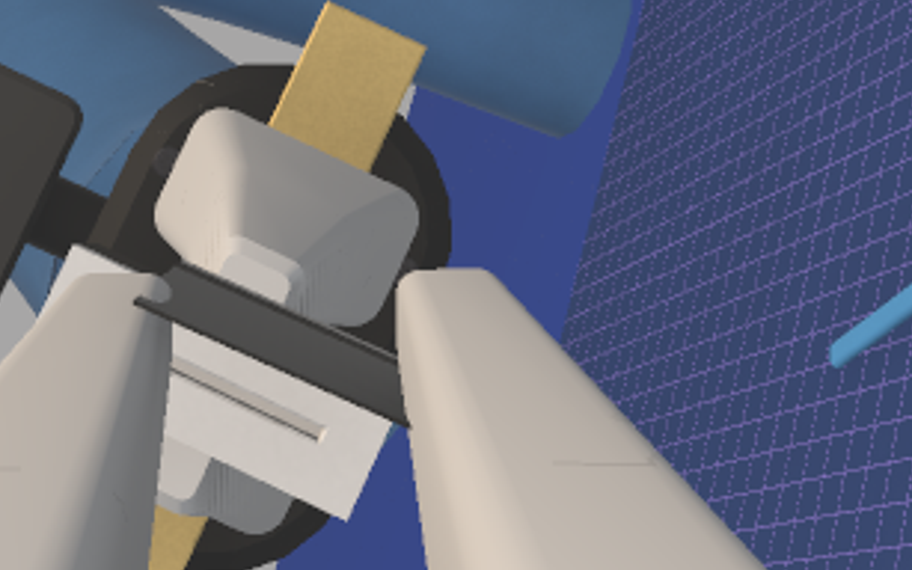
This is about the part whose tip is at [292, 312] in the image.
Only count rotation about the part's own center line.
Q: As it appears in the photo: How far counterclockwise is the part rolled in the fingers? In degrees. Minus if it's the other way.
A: -25
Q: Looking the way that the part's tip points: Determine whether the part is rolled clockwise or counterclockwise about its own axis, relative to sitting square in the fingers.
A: Clockwise
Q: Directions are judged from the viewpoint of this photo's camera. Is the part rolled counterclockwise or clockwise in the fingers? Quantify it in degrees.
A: Clockwise, 25 degrees
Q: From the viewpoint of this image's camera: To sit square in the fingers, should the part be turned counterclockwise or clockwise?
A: Counterclockwise
